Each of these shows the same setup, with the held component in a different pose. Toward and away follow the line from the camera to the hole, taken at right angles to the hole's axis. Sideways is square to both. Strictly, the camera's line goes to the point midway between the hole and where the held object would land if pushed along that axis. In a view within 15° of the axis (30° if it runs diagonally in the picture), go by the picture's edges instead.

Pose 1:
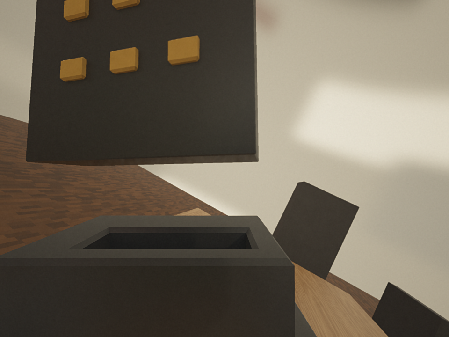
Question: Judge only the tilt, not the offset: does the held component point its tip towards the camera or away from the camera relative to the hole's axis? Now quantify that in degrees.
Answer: 3.3 degrees towards

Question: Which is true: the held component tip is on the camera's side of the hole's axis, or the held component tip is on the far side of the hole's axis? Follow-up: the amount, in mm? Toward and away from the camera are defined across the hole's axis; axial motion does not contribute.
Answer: 15.6 mm to the camera's side

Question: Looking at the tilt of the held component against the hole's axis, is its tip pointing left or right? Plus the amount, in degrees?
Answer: 0.8 degrees left

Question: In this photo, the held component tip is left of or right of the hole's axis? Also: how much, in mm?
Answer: 5.8 mm left
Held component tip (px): (147,162)
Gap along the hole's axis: 21.4 mm

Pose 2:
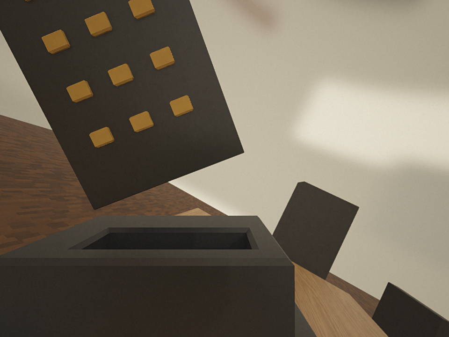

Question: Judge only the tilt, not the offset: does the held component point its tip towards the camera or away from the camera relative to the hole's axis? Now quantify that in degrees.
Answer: 3.8 degrees away

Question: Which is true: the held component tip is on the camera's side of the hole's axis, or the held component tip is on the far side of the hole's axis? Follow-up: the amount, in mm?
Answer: 2.5 mm to the far side

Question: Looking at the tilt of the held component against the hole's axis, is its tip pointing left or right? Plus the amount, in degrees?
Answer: 22.7 degrees right

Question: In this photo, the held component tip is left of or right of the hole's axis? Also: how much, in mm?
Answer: 0.5 mm right
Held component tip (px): (174,176)
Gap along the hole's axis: 17.4 mm

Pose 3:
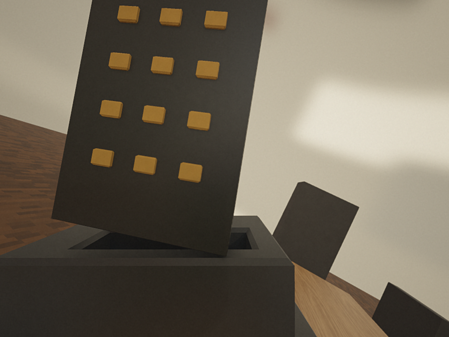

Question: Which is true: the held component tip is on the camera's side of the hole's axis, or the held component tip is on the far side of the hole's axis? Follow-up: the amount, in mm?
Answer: 2.3 mm to the camera's side

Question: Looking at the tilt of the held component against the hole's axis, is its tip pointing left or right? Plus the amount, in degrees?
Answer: 9.1 degrees left

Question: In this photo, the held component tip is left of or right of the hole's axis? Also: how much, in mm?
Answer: 6.5 mm left
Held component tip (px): (148,228)
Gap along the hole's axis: 3.8 mm

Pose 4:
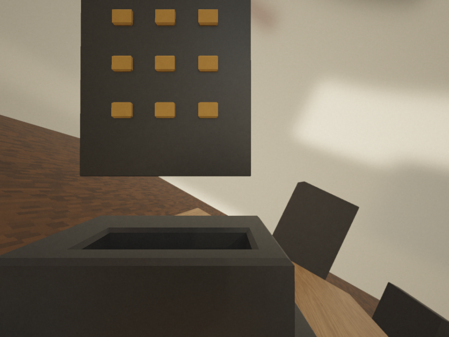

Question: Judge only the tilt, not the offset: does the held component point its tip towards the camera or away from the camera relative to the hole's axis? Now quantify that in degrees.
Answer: 0.0 degrees

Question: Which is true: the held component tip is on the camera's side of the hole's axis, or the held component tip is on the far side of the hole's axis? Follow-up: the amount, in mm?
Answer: 0.0 mm

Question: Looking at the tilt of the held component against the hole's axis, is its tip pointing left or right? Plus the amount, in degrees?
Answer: 0.0 degrees

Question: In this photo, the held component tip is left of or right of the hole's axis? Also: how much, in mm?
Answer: 0.0 mm
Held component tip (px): (172,175)
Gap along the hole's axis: 18.0 mm

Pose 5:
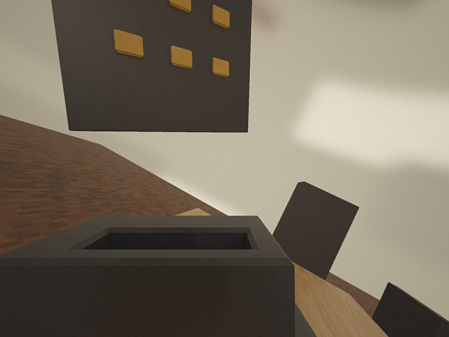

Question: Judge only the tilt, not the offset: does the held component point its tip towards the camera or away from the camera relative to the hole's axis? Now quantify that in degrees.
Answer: 10.2 degrees away

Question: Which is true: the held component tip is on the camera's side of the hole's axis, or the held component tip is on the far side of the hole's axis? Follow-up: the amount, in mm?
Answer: 2.9 mm to the camera's side

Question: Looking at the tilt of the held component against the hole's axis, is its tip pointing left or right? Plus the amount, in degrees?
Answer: 2.4 degrees right

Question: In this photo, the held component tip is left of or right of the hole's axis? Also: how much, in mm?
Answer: 0.3 mm right
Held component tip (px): (173,132)
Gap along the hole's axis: 30.1 mm

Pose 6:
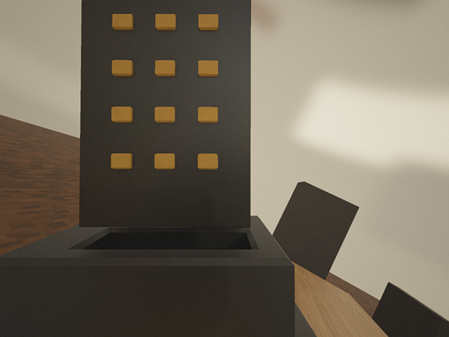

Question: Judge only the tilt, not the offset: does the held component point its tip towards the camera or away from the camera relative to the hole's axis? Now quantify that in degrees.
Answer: 0.1 degrees away

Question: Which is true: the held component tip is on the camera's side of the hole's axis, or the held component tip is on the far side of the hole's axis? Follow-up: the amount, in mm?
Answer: 0.2 mm to the far side

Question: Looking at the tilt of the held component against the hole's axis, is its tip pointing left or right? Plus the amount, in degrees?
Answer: 0.2 degrees left

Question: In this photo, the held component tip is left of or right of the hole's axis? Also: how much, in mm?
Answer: 0.1 mm left
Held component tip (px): (171,220)
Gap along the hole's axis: 4.8 mm

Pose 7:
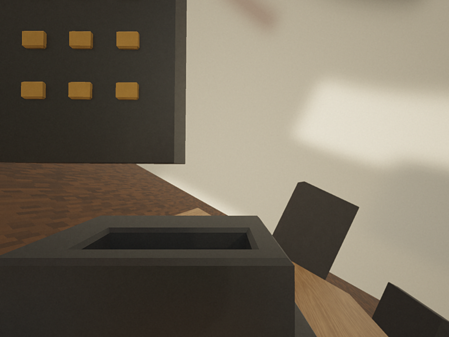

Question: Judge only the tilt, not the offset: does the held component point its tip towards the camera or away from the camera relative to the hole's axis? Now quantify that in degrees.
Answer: 0.2 degrees away

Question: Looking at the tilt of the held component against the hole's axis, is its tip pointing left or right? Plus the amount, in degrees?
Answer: 0.4 degrees left

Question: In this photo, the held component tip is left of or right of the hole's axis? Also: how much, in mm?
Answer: 18.7 mm left
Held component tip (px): (99,163)
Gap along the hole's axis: 21.4 mm

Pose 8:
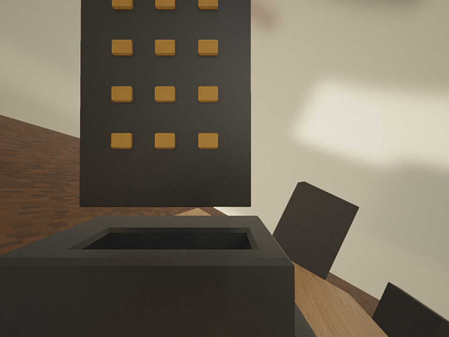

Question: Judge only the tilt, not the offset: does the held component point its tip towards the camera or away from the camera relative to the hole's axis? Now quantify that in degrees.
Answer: 0.0 degrees

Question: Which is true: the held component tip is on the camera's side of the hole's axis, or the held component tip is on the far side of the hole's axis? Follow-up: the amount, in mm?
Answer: 0.0 mm

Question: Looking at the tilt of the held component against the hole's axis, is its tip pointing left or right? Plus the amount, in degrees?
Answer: 0.0 degrees

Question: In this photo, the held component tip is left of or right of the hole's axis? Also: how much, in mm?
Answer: 0.0 mm
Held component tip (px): (172,202)
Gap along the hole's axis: 10.1 mm
